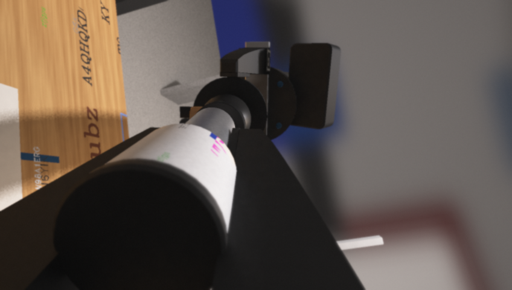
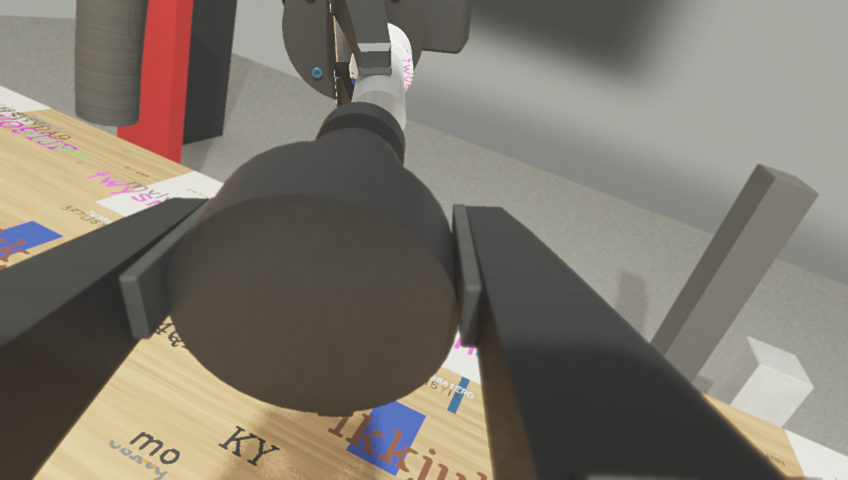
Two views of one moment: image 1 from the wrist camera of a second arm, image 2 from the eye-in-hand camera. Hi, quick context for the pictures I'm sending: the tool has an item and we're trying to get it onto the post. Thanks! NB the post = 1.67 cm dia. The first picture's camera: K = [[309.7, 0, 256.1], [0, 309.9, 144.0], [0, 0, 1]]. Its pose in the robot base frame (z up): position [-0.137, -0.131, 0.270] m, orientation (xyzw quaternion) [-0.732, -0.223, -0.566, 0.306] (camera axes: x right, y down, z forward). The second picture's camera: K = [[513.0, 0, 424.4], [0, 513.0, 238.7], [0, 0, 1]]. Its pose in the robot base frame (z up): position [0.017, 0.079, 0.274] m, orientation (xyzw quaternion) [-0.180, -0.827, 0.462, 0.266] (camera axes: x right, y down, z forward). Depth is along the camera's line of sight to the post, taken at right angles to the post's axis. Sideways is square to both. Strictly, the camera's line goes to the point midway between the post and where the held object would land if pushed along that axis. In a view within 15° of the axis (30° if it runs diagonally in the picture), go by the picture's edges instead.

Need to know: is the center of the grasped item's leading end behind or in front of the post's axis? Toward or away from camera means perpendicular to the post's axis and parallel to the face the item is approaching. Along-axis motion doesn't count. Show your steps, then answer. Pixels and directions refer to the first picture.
The first picture: leading end at (218, 128), post at (212, 129)
The second picture: leading end at (362, 143), post at (377, 118)
Let g be the gap along the axis, d the offset away from the first picture's camera, and s the offset to the right in the first picture
s ≈ 1.7 mm
In the first picture it looks 1.7 mm out along the axis: 0.25 g - 0.97 d + 0.03 s = 1.7
In the second picture it looks 6.8 mm out along the axis: 0.36 g + 0.55 d - 0.75 s = 6.8
Solving: g = 18.0 mm, d = 2.9 mm
Answer: Behind
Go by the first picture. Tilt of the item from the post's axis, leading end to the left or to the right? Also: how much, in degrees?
Left, 2°
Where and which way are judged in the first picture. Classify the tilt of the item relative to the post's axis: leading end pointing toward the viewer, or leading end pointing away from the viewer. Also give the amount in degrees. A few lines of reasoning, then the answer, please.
Leading end at (218, 128)
50 mm back along its center line: (229, 115)
If it were straight, that would be at (228, 110)
The difference has a component of 3.2 px away from the viewer
At about 1.69 px/mm, that's 3.2 / 1.69 = 1.9 mm
Its tail end leans asin(1.9 / 50) = 2° that way, so its leading end points toward the viewer
Answer: Toward, 2°
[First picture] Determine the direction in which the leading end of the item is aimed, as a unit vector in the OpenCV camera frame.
[-0.01, 0.21, -0.98]
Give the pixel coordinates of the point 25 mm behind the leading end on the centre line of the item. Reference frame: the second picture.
(350, 187)
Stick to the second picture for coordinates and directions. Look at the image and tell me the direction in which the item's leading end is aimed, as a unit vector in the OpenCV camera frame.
[0.01, -0.55, 0.83]
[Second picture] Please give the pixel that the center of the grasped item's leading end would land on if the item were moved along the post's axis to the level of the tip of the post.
(365, 118)
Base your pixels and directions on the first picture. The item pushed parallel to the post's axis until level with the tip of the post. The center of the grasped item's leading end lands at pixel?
(212, 138)
